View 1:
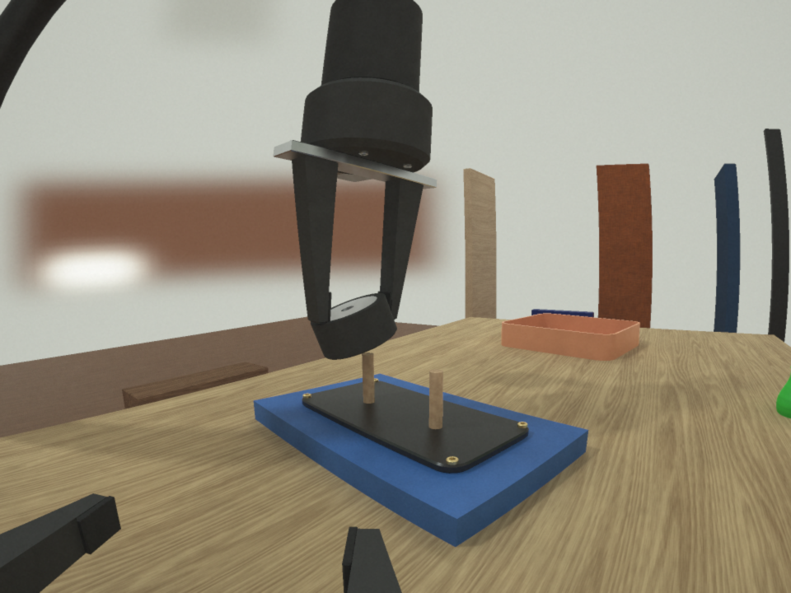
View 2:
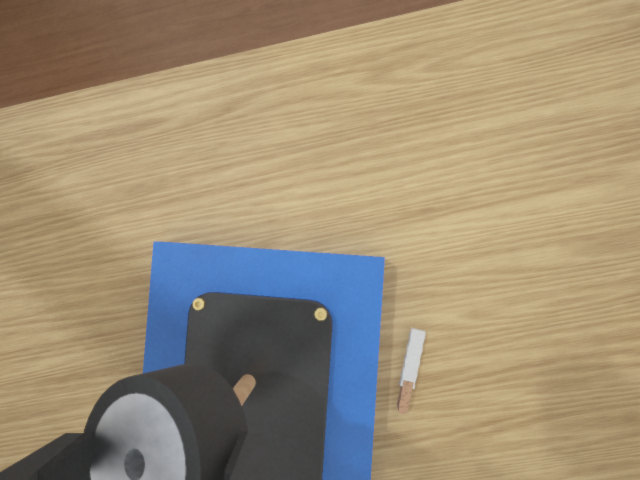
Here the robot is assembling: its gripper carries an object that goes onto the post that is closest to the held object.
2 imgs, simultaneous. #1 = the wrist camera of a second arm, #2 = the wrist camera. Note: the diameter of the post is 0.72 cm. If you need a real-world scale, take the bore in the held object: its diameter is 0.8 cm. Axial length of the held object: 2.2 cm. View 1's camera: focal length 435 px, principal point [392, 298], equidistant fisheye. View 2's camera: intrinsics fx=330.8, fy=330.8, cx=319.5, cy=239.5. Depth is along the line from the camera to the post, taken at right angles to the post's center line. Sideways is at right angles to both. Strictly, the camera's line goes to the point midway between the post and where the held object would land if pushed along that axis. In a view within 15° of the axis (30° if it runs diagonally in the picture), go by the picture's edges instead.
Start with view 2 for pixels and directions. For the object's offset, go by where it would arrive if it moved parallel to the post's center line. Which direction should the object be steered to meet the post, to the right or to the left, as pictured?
It should be steered to the right.

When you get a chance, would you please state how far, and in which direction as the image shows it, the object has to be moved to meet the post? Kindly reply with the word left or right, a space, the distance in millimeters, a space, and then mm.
right 4 mm

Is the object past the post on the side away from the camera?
Yes

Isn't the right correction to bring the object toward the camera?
Yes

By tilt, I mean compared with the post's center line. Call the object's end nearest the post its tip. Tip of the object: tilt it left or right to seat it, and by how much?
Left by 20°

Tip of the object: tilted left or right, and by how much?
Right by 20°
